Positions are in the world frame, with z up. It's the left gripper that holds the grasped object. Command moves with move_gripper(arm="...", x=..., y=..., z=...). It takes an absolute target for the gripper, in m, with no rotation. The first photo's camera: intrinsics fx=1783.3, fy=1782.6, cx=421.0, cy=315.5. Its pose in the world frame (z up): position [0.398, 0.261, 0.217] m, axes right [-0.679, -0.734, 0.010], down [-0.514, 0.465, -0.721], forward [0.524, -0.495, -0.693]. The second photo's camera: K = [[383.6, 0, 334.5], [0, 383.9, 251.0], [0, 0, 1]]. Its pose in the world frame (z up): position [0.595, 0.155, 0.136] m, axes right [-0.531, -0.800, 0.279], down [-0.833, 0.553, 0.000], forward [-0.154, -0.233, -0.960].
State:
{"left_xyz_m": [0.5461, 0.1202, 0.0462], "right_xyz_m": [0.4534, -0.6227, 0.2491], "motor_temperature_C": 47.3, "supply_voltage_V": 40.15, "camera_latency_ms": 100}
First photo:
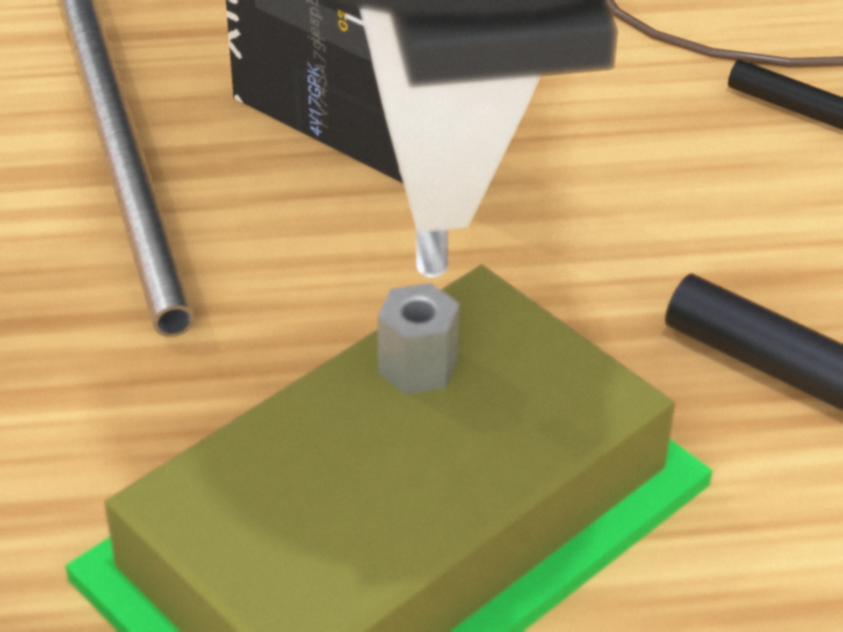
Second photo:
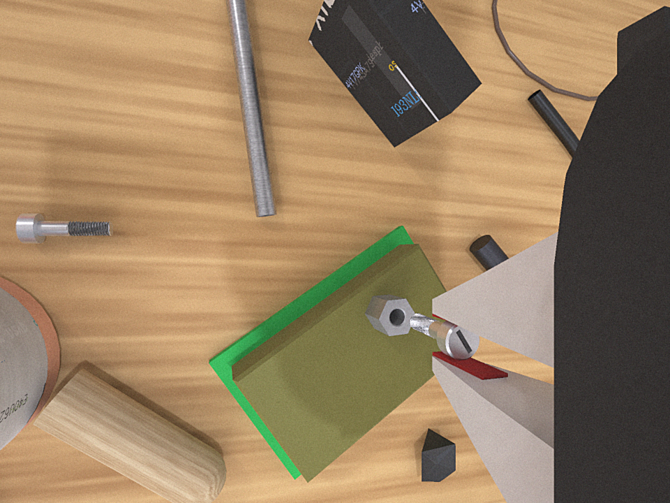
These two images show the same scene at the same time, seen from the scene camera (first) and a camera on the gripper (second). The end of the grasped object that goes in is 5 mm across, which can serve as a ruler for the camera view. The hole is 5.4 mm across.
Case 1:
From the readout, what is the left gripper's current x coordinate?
0.5461 m

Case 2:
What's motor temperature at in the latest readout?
47.3 C
